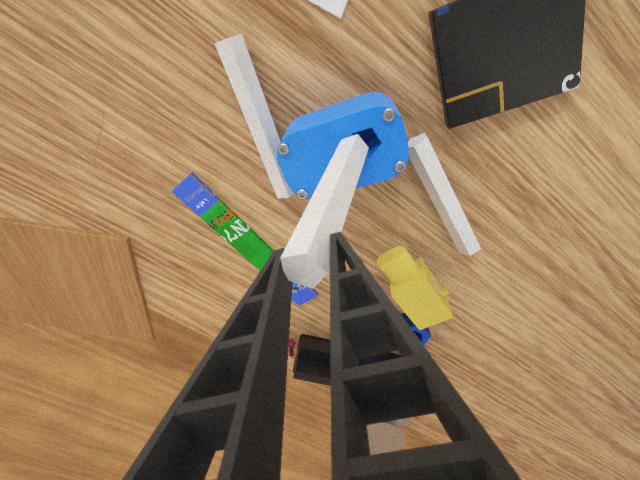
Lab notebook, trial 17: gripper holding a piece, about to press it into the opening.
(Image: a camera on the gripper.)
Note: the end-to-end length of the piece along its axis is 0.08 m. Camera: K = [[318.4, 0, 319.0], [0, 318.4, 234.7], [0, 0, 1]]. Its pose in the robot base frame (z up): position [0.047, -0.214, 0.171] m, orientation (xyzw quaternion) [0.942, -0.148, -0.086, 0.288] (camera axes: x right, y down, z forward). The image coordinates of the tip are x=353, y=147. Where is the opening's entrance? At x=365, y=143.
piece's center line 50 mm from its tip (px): x=328, y=208
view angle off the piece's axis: 25°
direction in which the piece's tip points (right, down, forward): [0.25, -0.61, 0.75]
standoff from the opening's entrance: 2 mm
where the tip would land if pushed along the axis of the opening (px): x=353, y=146
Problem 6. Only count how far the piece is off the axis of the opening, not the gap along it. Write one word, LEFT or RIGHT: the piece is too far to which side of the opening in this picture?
LEFT
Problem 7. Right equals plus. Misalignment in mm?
-5 mm
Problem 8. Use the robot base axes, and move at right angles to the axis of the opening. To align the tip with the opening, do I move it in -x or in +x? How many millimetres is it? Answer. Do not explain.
+x, 5 mm
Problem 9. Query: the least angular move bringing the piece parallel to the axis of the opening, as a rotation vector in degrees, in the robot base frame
[0, 11, 0]
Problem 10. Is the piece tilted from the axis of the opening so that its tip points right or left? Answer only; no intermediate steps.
right
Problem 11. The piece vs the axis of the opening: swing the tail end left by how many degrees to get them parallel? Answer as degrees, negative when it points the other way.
-10
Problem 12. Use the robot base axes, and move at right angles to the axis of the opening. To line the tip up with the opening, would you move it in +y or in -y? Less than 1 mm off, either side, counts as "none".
none
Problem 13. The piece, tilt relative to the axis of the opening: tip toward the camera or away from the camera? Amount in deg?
toward, 2°
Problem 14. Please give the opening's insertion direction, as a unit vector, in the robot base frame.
[0.00, 0.00, -1.00]
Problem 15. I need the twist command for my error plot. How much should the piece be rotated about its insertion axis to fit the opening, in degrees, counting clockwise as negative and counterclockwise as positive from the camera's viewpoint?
-5°
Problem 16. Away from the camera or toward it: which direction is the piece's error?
Away from the camera.
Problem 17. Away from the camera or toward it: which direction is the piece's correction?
Toward the camera.
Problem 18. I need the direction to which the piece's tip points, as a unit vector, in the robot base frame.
[0.19, 0.01, -0.98]
